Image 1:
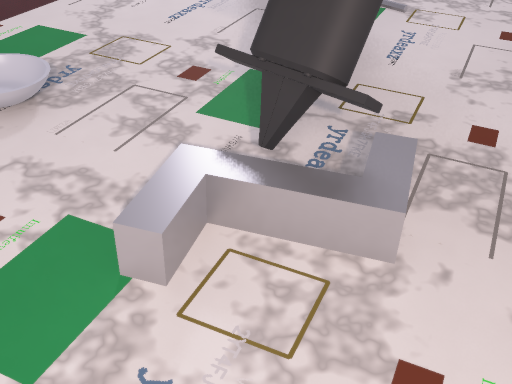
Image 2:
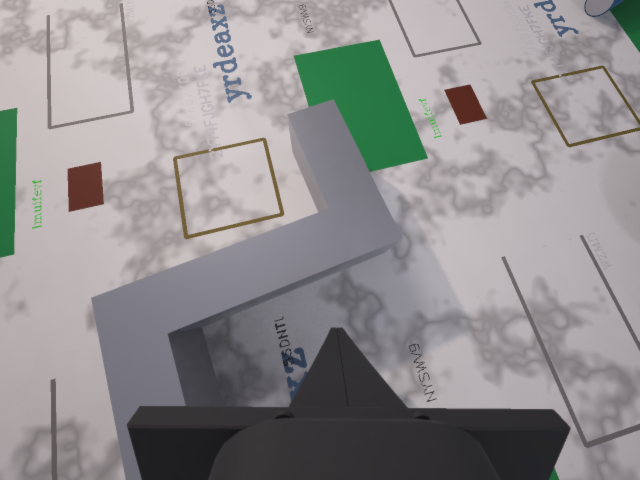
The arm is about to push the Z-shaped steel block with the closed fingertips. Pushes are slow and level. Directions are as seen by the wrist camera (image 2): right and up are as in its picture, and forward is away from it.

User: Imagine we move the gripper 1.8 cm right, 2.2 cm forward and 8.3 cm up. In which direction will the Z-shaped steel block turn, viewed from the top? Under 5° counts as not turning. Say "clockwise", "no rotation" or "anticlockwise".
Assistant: anticlockwise
